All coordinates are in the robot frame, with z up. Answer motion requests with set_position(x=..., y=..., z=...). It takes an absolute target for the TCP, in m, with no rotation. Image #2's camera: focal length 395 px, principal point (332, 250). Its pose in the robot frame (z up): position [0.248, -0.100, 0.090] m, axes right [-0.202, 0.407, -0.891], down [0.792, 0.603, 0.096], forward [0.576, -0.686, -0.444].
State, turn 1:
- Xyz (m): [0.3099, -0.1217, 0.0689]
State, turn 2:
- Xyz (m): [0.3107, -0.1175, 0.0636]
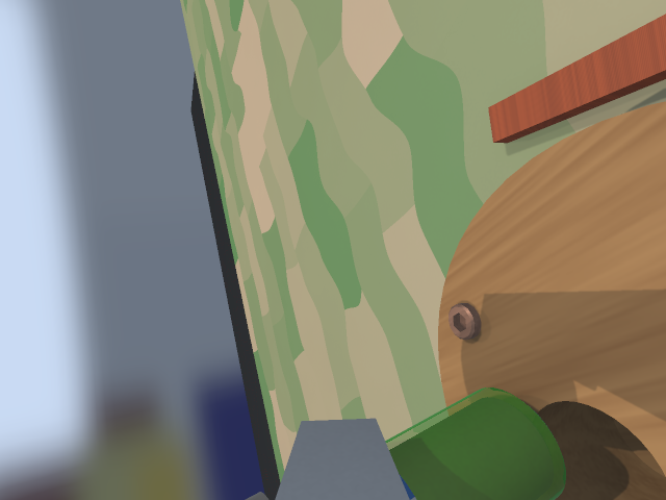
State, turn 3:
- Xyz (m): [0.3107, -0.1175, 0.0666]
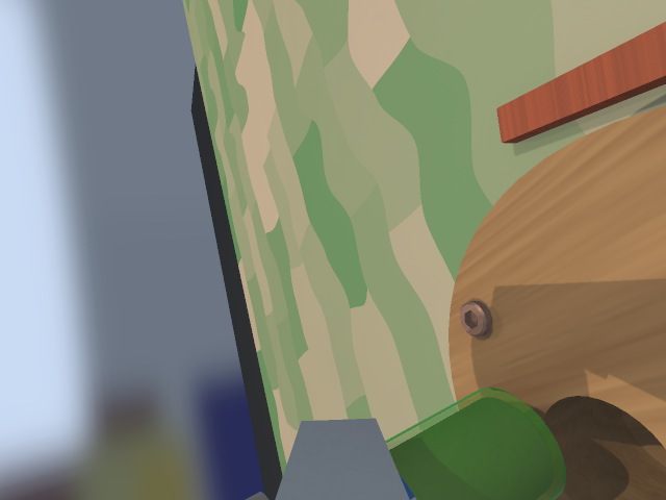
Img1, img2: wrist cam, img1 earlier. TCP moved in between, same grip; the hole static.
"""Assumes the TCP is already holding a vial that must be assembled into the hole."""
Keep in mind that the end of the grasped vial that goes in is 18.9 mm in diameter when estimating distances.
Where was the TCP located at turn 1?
[0.3099, -0.1217, 0.0689]
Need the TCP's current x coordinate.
0.3107
